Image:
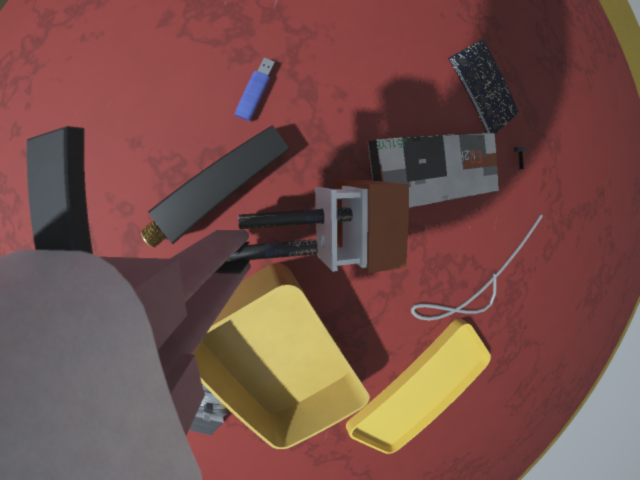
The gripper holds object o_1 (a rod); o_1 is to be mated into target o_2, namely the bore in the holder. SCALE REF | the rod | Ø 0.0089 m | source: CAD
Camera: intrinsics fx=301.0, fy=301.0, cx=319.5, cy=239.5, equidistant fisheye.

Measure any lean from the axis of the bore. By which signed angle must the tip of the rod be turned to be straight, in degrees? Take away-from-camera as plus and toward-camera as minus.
+6.9°
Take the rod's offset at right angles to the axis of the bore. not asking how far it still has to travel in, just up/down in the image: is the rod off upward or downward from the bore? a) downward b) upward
a
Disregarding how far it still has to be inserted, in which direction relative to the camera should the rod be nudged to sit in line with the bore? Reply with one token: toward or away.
away
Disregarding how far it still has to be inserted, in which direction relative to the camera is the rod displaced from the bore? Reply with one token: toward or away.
toward
